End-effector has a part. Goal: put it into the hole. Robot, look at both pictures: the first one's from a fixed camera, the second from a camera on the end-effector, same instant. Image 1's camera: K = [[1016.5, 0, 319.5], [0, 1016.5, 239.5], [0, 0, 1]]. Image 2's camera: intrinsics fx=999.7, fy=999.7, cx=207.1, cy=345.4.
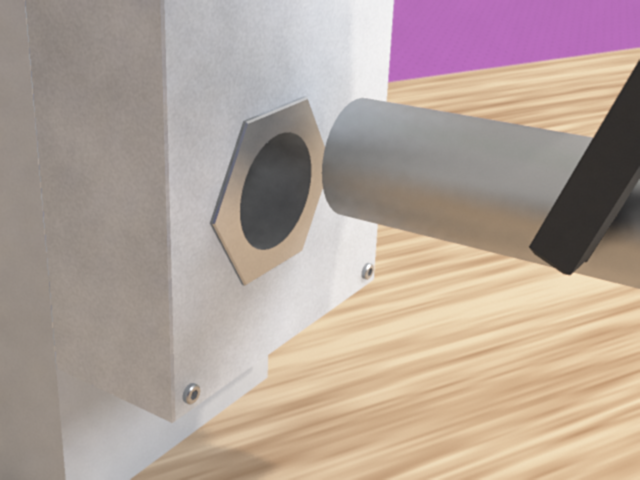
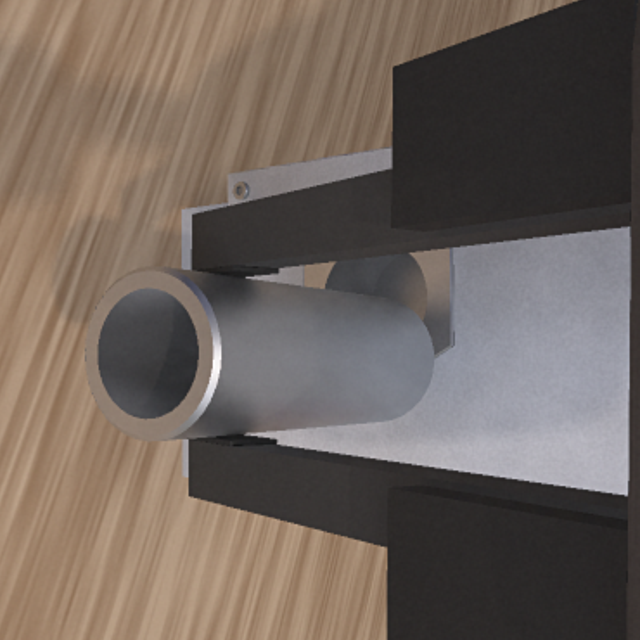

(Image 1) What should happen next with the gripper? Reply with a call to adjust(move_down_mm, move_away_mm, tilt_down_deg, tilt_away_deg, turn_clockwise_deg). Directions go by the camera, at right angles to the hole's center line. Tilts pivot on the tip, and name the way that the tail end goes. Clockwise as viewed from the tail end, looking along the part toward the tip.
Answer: adjust(12.9, -10.1, 3, 2, 0)
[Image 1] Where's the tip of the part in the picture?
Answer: x=355, y=157
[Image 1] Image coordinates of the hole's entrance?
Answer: x=277, y=191
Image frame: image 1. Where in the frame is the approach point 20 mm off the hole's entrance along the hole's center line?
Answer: x=349, y=213
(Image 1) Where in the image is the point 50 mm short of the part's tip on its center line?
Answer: x=555, y=199
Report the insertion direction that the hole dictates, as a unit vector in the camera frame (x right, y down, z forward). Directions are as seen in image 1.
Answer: [-0.83, -0.27, 0.49]
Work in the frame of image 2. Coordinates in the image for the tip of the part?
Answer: x=375, y=359
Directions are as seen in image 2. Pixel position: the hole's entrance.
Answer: x=373, y=299
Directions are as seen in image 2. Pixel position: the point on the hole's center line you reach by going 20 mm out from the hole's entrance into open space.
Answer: x=328, y=294
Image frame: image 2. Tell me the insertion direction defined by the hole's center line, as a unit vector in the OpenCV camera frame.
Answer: [0.63, 0.02, 0.77]
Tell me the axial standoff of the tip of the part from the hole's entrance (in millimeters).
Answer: 11.9 mm
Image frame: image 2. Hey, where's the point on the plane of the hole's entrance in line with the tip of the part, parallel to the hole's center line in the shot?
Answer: x=401, y=359
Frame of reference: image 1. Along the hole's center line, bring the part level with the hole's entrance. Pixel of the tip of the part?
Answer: x=313, y=145
